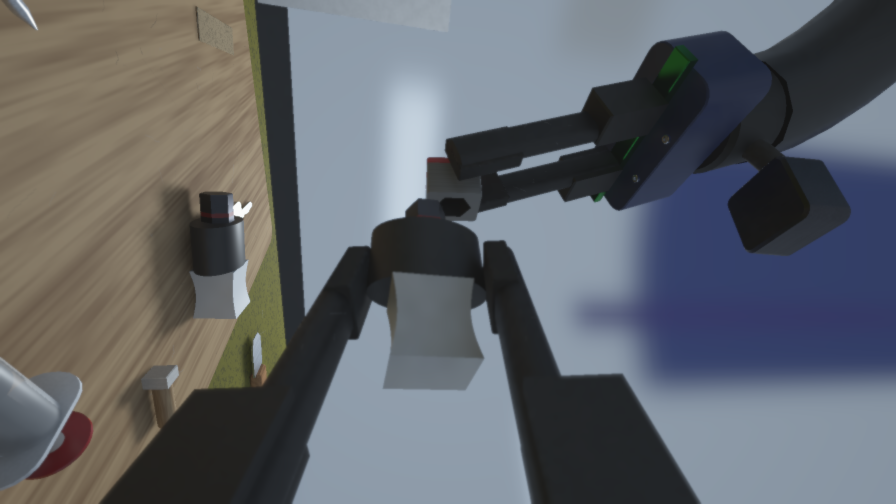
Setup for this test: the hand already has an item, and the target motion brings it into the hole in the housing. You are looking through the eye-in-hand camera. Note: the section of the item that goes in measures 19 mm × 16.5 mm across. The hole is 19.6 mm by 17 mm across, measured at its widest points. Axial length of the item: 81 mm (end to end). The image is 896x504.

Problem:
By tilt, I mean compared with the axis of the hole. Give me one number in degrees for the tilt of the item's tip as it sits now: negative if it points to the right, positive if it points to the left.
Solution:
+2°
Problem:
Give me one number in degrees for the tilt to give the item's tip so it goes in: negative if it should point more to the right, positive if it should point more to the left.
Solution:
-2°
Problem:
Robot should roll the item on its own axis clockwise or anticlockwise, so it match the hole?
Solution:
anticlockwise
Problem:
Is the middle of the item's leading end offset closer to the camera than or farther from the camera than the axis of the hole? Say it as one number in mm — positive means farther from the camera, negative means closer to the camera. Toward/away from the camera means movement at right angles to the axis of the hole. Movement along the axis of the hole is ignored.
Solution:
-16
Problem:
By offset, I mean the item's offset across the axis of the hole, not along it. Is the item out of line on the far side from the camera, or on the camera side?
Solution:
On the camera side, 16 mm.
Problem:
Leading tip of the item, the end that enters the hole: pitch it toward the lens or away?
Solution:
Toward the lens
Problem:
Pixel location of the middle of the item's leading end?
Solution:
(425, 211)
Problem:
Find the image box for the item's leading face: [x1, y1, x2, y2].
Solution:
[407, 198, 443, 223]
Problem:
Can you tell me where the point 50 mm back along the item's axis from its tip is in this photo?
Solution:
(428, 298)
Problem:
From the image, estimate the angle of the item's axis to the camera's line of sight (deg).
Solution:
43°
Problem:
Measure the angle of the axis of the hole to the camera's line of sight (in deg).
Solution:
55°
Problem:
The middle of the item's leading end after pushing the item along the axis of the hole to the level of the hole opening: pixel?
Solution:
(425, 189)
